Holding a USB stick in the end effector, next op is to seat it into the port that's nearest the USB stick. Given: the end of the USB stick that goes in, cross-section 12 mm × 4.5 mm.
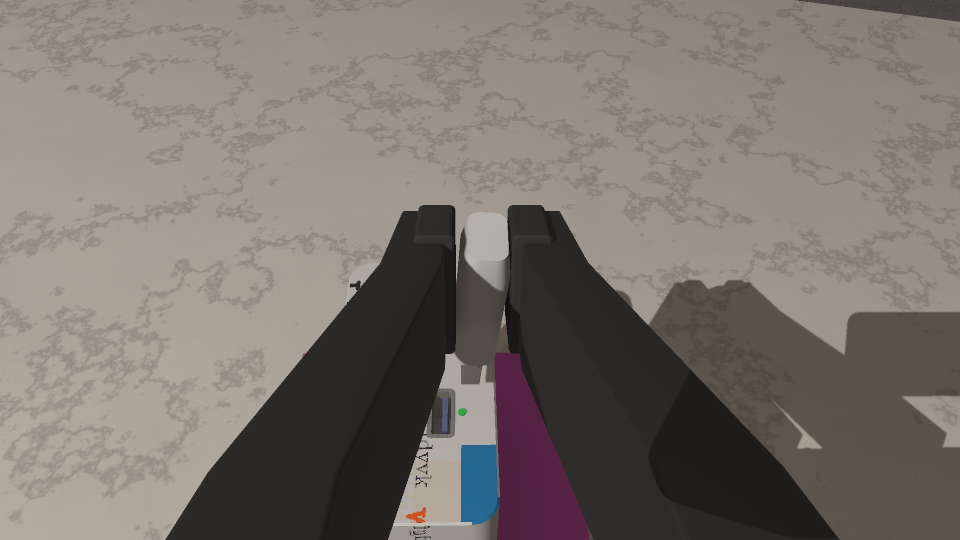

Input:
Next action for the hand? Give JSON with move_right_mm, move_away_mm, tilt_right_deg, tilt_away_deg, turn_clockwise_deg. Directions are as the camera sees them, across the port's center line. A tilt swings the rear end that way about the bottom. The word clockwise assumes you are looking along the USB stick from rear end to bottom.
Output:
{"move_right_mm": -7.4, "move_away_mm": -8.6, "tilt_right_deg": -3, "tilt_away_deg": 8, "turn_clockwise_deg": 0}
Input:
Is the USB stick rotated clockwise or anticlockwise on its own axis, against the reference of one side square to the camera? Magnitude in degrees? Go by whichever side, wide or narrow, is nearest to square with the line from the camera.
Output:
anticlockwise, 7 deg
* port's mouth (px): (441, 412)
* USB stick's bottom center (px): (470, 363)
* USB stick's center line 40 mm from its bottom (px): (483, 266)
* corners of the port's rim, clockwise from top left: (432, 392), (451, 392), (450, 434), (431, 434)
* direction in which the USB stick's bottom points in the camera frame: [-0.08, 0.60, 0.79]
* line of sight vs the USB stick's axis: 30 deg
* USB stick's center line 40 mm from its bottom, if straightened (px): (471, 246)
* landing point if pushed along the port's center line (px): (470, 383)
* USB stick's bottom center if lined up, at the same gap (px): (440, 392)
